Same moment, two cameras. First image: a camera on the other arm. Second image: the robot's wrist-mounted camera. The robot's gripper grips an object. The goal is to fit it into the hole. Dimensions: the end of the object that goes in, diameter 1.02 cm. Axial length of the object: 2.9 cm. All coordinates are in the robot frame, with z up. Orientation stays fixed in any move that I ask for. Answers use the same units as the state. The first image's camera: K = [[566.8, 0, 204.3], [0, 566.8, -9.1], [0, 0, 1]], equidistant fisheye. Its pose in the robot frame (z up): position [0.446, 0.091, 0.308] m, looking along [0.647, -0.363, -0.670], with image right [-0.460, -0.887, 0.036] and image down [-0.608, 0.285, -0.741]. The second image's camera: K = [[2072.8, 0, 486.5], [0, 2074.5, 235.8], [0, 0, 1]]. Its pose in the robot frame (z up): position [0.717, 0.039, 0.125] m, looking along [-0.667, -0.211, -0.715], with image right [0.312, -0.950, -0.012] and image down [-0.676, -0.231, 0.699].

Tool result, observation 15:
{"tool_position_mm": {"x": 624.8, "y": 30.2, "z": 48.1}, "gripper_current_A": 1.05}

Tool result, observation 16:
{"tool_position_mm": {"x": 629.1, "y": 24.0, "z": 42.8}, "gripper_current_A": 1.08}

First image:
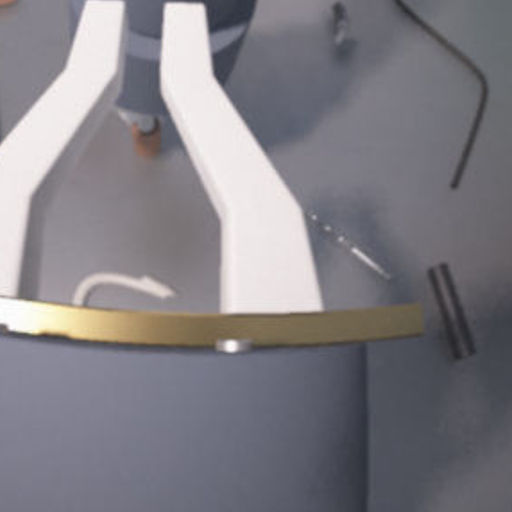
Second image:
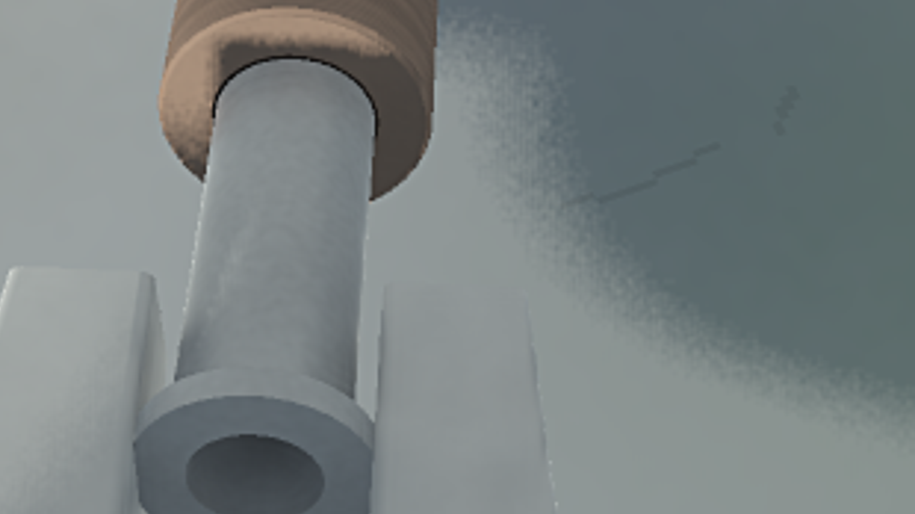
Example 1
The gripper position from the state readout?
{"x": 629.1, "y": 24.0, "z": 42.8}
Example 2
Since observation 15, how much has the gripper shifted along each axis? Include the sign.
{"x": 4.3, "y": -6.2, "z": -5.3}
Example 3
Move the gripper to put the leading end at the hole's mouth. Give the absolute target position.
{"x": 629.0, "y": 24.0, "z": 42.6}
